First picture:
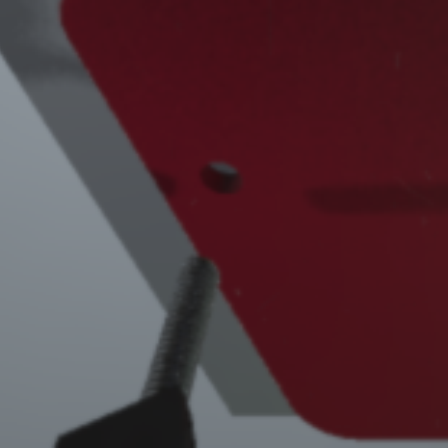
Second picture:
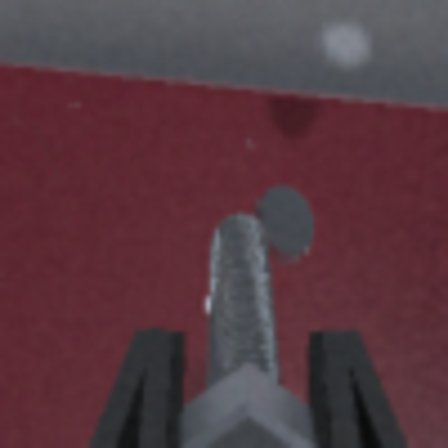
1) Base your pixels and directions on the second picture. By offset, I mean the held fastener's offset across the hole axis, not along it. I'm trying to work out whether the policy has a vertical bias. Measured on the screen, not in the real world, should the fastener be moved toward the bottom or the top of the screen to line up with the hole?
Bottom

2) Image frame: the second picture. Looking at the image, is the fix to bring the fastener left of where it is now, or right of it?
The fix is to bring it right.

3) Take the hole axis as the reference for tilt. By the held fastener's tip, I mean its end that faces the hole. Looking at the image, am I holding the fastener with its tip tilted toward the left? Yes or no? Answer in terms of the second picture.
Yes

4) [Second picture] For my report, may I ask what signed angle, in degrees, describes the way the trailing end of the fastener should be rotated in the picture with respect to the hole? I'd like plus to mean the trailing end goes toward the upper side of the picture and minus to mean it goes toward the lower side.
+6°

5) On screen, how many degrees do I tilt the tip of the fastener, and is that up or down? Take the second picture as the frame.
6°, down

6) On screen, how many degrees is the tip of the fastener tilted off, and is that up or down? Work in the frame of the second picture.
6°, up
